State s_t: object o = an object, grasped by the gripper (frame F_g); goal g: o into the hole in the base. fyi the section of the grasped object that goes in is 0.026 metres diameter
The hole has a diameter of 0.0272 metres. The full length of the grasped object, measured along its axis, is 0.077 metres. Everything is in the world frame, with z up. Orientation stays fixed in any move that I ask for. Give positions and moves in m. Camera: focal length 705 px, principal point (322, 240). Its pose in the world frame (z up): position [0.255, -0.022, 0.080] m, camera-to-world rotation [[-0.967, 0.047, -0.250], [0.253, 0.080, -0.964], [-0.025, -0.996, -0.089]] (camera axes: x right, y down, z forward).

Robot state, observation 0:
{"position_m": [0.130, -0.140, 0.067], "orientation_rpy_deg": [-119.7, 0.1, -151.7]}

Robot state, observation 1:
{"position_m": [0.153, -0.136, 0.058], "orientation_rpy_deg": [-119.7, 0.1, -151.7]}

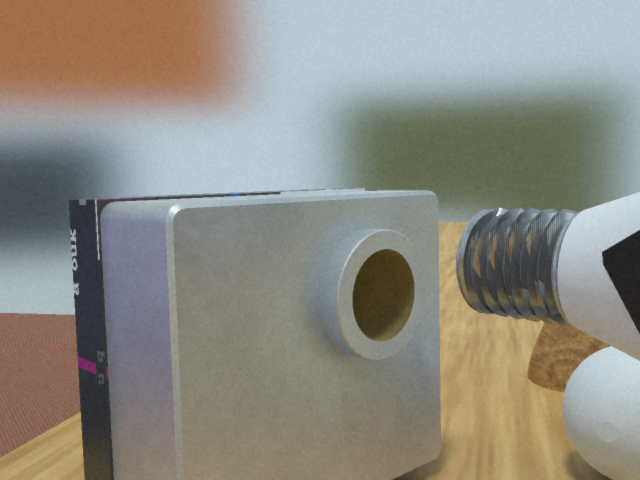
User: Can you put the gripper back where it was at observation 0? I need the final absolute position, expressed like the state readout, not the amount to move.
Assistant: [0.130, -0.140, 0.067]

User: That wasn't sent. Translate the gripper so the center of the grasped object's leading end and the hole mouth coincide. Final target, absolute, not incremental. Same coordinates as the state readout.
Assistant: [0.165, -0.175, 0.044]
